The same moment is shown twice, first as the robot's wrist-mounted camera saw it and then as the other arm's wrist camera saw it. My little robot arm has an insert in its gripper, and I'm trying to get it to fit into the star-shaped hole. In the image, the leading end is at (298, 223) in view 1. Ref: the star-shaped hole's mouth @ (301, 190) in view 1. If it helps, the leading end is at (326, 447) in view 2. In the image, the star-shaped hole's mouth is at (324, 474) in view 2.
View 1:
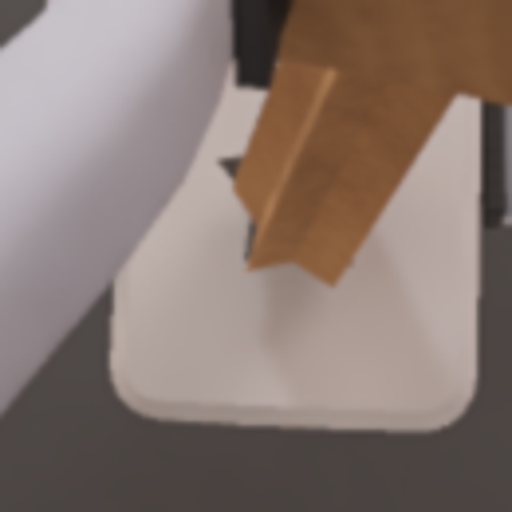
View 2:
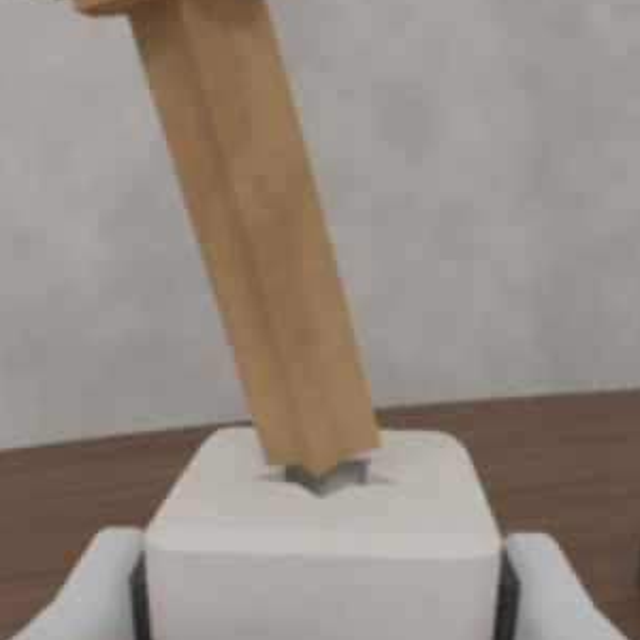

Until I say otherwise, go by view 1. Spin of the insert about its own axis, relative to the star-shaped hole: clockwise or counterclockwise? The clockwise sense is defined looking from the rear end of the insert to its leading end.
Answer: clockwise
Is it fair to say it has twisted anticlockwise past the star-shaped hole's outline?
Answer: No
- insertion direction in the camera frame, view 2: [0.00, 0.93, 0.38]
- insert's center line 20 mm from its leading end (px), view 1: (341, 138)
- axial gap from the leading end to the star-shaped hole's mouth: 1.9 mm
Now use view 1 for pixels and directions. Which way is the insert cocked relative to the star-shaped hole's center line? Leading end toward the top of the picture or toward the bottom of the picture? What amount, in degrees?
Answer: 11 degrees down
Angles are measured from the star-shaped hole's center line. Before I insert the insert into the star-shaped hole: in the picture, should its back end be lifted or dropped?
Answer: Dropped
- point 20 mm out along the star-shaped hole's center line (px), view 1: (277, 150)
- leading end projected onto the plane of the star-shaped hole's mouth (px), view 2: (325, 465)
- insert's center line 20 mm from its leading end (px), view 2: (276, 267)
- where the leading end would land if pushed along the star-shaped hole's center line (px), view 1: (300, 226)
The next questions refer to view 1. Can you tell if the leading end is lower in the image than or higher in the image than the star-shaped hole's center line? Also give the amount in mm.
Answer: 3.1 mm lower
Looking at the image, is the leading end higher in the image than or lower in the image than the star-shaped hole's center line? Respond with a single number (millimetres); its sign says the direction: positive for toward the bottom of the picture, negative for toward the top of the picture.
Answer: 3.1
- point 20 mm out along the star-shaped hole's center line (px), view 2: (326, 277)
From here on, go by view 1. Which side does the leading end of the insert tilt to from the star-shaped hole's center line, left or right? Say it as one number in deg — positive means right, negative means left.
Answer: -14
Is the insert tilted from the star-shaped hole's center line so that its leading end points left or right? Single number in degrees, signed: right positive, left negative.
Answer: -14
